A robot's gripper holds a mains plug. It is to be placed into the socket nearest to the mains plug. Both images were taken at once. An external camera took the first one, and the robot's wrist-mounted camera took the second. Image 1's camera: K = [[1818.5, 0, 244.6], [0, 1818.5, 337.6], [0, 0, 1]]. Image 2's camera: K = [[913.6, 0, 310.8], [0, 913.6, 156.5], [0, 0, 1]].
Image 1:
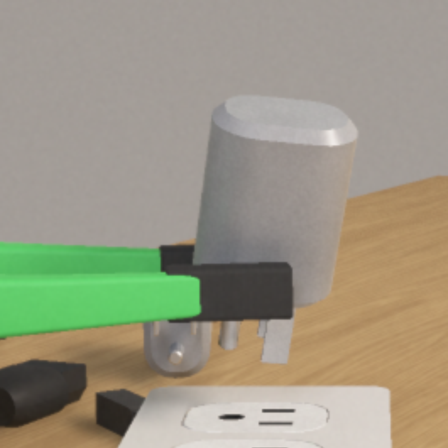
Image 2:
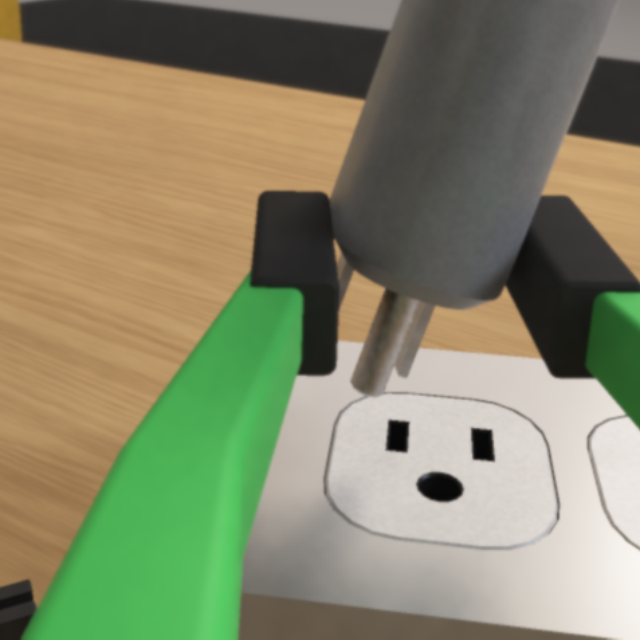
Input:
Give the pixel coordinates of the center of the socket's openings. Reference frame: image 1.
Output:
[255, 417]
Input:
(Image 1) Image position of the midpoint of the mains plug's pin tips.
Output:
[251, 348]
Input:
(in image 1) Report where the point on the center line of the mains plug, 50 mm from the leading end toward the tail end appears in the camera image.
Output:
[279, 161]
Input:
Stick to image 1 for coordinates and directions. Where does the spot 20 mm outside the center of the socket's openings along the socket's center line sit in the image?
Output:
[254, 335]
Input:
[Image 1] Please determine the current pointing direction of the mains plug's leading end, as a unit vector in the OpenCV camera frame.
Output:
[-0.13, 0.87, 0.47]
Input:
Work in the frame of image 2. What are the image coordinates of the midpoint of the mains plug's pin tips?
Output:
[361, 371]
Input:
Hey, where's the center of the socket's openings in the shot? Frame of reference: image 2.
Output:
[439, 460]
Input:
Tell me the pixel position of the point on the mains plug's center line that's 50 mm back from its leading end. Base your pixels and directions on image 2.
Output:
[490, 32]
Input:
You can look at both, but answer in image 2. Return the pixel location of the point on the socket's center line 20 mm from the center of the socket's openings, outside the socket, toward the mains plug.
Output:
[449, 338]
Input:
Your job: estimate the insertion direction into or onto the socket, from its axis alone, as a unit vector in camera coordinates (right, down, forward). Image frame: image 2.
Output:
[-0.03, 0.95, 0.31]
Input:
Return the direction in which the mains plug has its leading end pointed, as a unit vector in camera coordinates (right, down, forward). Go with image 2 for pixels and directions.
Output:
[-0.33, 0.93, 0.17]
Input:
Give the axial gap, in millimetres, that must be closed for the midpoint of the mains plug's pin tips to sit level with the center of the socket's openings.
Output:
14.5 mm
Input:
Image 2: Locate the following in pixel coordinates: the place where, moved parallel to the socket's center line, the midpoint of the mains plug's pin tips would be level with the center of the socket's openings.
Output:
[357, 459]
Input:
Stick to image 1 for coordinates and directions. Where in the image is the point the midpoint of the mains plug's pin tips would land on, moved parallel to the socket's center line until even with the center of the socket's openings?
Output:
[252, 405]
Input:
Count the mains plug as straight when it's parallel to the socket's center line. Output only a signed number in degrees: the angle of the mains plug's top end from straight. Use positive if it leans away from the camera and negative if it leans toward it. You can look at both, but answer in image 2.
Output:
10
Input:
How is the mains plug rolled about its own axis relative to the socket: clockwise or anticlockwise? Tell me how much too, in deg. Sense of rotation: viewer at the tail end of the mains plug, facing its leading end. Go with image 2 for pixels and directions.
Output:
anticlockwise, 9°
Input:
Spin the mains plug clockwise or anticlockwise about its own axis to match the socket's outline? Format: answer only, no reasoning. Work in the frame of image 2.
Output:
clockwise
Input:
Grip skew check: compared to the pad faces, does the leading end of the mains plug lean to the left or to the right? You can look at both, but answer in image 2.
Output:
left
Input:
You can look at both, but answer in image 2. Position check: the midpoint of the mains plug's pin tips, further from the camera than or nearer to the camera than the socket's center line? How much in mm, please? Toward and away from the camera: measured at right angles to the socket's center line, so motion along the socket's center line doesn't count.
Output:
nearer, 1.7 mm
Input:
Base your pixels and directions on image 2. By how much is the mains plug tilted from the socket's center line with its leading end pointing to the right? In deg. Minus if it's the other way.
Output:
-17
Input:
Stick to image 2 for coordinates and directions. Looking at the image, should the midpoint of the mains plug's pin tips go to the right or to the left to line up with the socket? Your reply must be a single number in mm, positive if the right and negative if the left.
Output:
12.0
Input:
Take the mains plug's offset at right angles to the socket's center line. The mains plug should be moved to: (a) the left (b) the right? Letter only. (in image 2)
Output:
b
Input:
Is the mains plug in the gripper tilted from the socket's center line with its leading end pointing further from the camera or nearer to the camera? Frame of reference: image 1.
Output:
further
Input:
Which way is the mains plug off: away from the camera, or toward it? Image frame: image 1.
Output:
away
